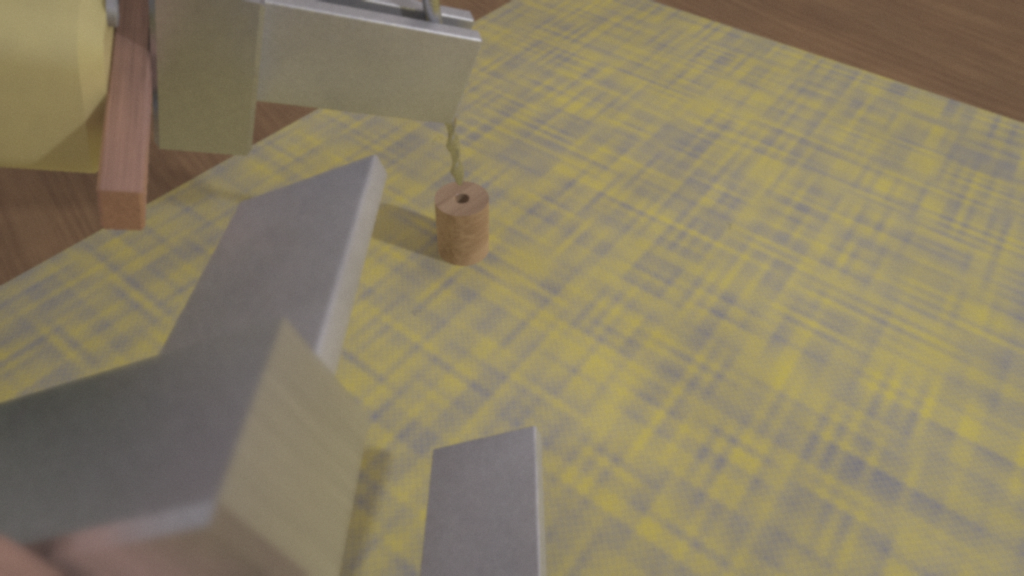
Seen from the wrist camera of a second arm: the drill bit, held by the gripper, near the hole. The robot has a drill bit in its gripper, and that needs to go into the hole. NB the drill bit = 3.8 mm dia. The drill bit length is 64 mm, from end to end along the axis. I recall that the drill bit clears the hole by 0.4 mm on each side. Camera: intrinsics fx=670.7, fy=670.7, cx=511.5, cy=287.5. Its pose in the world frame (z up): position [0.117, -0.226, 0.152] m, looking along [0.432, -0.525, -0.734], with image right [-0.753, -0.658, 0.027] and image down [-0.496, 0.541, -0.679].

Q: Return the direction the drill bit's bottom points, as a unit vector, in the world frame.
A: [0.05, -0.16, -0.99]
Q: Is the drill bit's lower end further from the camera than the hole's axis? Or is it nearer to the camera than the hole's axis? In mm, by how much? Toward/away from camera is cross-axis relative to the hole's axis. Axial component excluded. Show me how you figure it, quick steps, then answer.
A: Bottom at (458, 181), hole at (461, 198)
Gap along the axis ≈ 12.1 mm
Pushed straight in, it lands at (459, 213)
Its miss has a component of 15.4 px nearer to the camera
Scale that way ≈ 2.18 px/mm
Offset = 15.4 / 2.18 = 7.1 mm
Answer: nearer, 7.1 mm
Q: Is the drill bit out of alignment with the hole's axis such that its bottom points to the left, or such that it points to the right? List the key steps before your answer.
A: Bottom at (458, 181)
50 mm back along its center line: (434, 23)
If it were straight, that would be at (451, 5)
The difference has a component of 17.7 px to the left
At about 4.49 px/mm, that's 17.7 / 4.49 = 3.9 mm
Its top leans asin(3.9 / 50) = 4° that way, so its bottom points to the right
Answer: right
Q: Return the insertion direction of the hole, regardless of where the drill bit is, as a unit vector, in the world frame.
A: [0.00, 0.00, -1.00]
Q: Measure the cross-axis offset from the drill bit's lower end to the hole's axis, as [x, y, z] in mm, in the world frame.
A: [4.5, -5.5, 0.0]
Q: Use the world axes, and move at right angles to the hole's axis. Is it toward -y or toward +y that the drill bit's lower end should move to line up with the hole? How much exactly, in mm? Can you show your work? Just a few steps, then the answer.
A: Move to the right ≈ 0.7 mm, along [-0.70, -0.71, 0.00]
Move further from the camera ≈ 7.1 mm, along [0.71, -0.70, 0.00]
y: 0.7 × -0.71 + 7.1 × -0.7 = -5.5 mm
Answer: -y, 5.5 mm
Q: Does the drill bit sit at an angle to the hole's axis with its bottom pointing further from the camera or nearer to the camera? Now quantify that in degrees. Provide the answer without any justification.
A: further, 8°
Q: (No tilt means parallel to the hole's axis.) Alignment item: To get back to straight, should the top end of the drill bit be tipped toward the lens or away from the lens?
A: The top end should be tipped 8° away from the lens.
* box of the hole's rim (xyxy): [454, 193, 469, 203]
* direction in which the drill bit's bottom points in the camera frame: [0.04, 0.56, 0.83]
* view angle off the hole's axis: 50°
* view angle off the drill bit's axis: 44°
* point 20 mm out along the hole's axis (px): (459, 142)
